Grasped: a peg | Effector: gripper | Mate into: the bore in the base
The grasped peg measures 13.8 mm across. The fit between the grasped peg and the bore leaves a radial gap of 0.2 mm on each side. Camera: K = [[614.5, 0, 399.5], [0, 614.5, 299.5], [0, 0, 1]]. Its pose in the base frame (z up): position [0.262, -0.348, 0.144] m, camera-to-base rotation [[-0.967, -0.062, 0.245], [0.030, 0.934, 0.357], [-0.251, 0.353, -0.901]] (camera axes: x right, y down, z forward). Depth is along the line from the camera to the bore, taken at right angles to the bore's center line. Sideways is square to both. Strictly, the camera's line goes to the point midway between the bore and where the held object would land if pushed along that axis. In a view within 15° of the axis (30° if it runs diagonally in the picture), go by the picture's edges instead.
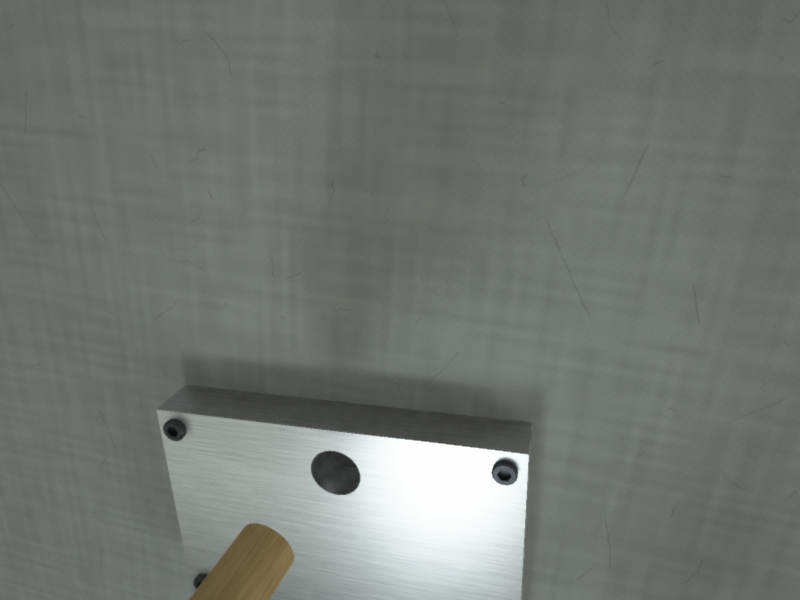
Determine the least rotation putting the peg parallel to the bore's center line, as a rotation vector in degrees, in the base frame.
[8, -8, 0]
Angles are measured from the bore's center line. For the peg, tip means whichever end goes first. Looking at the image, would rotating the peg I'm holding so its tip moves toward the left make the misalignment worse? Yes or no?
No
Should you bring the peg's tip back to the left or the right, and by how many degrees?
The left, 3°
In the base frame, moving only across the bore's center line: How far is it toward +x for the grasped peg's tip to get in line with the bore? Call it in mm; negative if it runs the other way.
-5
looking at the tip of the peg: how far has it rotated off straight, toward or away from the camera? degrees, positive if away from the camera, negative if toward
-11°
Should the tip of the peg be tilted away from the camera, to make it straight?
Yes
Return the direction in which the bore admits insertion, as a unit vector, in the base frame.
[0.00, 0.00, -1.00]
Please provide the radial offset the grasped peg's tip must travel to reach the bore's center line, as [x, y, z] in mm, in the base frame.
[-5.3, 1.1, 0.0]
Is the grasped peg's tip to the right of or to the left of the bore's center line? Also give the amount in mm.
Left, 5 mm
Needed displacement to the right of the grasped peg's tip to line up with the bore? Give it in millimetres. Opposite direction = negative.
5
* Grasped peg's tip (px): (268, 545)
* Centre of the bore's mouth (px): (335, 473)
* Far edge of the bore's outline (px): (325, 490)
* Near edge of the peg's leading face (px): (275, 531)
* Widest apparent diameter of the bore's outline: 53 px
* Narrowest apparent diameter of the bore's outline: 41 px
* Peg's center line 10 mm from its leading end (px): (242, 582)
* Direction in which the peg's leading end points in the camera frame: [0.38, -0.47, 0.80]
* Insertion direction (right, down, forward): [0.25, -0.35, 0.90]
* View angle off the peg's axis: 61 degrees
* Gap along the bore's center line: 30 mm
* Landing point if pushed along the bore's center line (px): (316, 467)
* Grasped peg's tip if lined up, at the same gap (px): (289, 553)
